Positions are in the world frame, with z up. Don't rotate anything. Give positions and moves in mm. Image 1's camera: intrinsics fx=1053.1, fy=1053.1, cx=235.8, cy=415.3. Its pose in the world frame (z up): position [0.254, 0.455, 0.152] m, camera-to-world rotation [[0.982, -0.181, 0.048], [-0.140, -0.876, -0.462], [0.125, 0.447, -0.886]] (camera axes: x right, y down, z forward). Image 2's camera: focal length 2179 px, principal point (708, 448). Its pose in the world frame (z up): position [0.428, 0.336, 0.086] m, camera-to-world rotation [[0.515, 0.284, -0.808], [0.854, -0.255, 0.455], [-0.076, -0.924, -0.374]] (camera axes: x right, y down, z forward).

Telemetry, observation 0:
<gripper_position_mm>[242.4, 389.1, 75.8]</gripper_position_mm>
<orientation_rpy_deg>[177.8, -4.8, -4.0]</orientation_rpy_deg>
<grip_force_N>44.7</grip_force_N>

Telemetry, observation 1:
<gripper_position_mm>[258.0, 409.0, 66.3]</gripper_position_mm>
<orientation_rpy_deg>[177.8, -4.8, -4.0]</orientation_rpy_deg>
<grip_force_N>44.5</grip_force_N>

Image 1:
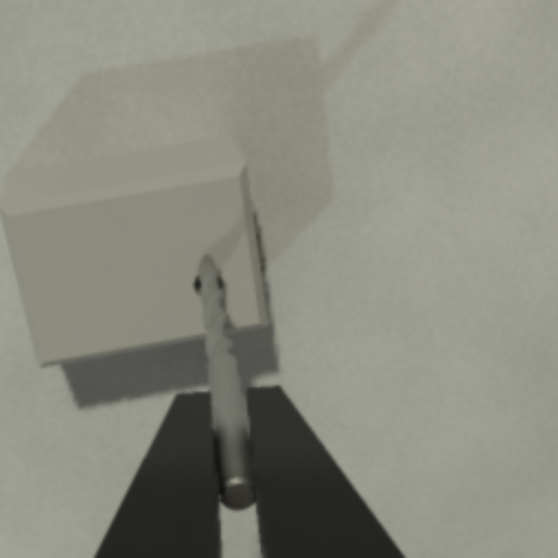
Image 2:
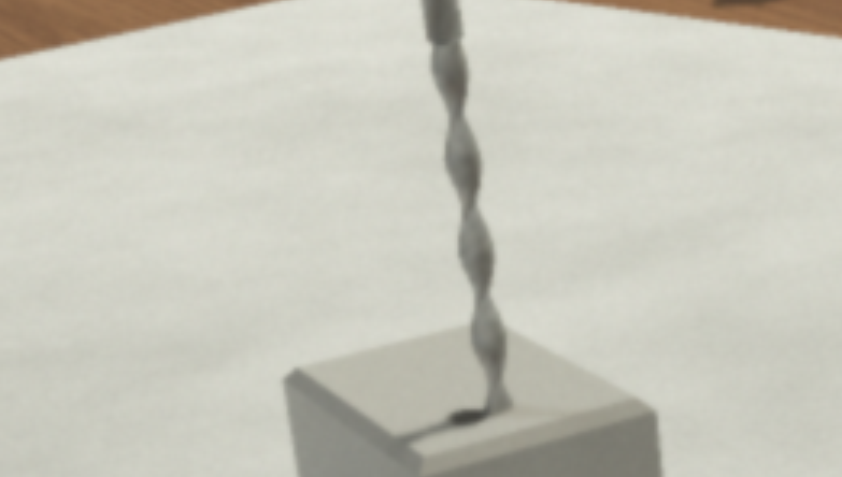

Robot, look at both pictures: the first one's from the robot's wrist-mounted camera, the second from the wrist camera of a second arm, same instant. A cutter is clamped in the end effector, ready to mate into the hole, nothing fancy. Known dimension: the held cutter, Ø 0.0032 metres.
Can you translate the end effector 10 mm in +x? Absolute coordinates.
[268.0, 409.0, 66.3]
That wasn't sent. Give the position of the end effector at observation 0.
[242.4, 389.1, 75.8]
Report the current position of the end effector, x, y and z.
[258.0, 409.0, 66.3]
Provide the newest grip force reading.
44.5 N
